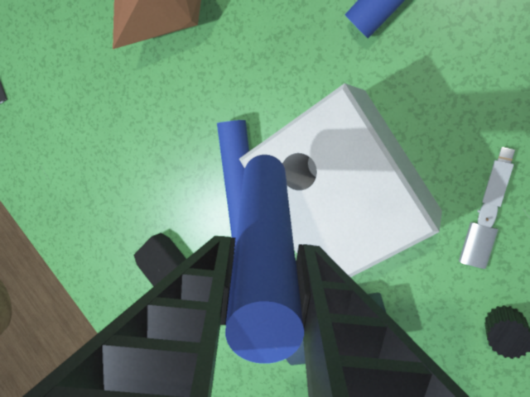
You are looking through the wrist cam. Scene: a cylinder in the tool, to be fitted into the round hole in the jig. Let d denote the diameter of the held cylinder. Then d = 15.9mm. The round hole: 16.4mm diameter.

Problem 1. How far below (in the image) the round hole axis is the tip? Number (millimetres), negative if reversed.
-3.2
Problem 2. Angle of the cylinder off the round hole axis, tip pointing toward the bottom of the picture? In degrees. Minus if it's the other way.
-21
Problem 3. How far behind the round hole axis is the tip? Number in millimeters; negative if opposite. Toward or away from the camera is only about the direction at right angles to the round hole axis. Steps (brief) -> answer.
Tip at (264, 174), round hole at (298, 171)
Gap along the axis ≈ 26.0 mm
Pushed straight in, it lands at (287, 167)
Its miss has a component of 9.5 px away from the viewer
Scale that way ≈ 2.2 px/mm
Offset = 9.5 / 2.2 = 4.3 mm
Answer: 4.3
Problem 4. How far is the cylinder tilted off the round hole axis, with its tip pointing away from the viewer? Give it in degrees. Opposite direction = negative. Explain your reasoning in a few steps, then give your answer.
Tip at (264, 174)
50 mm back along its center line: (264, 238)
If it were straight, that would be at (197, 193)
The difference has a component of 41.8 px toward the viewer
At about 3.15 px/mm, that's 41.8 / 3.15 = 13.3 mm
Its rear end leans asin(13.3 / 50) = 15° that way, so its tip points away from the viewer
Answer: 15
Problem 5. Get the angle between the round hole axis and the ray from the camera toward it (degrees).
19°
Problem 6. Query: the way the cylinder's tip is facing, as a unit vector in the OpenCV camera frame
[0.00, -0.41, 0.91]
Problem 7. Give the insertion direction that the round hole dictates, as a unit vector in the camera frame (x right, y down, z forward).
[0.38, -0.16, 0.91]
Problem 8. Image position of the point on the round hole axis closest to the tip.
(277, 178)
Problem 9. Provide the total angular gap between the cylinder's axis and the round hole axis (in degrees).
26°
